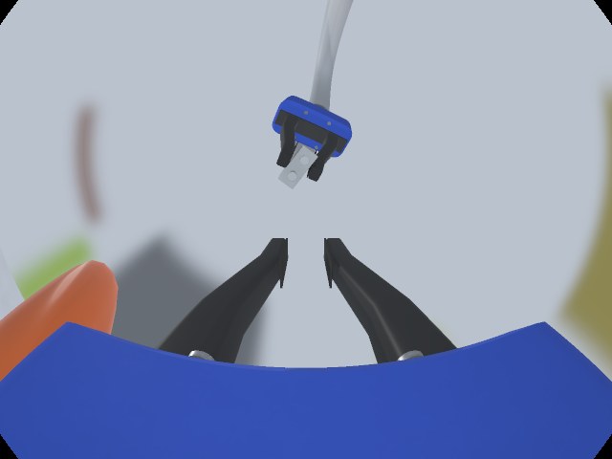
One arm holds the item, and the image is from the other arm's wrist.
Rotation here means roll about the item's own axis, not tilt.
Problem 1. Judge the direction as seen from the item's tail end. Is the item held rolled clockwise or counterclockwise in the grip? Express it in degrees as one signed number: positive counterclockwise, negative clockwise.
13
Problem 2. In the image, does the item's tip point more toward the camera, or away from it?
toward
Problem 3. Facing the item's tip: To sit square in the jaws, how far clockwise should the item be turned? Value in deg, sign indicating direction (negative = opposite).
-13
